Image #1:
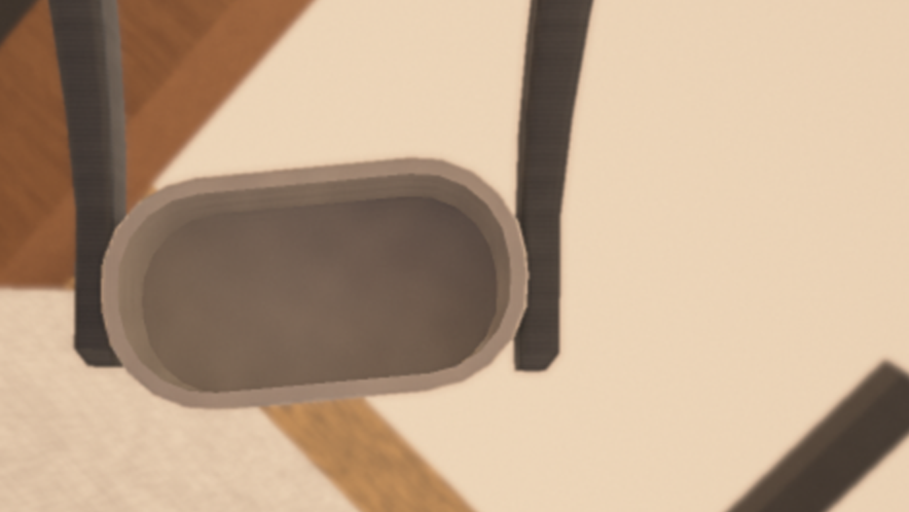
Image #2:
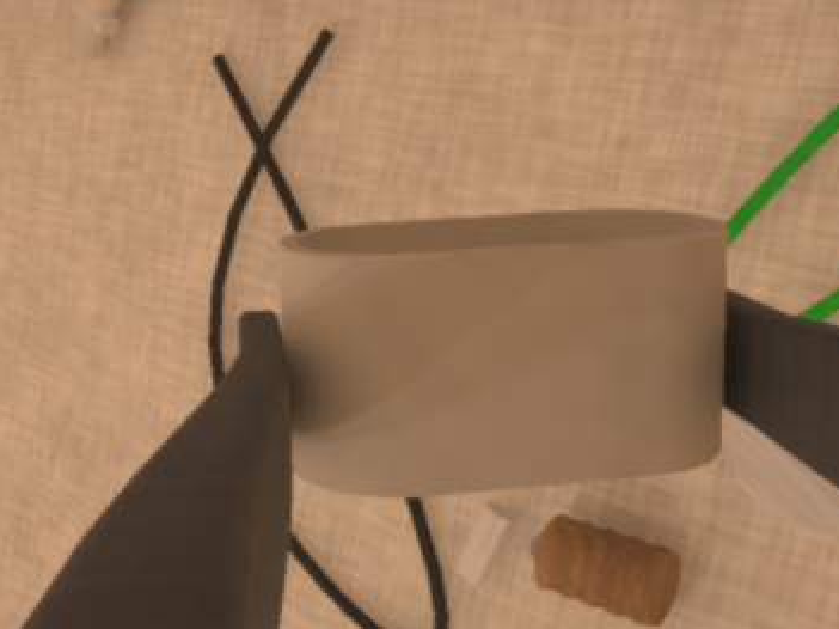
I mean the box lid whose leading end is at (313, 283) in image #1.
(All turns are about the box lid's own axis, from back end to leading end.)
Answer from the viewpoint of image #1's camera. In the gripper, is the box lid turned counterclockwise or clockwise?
counterclockwise
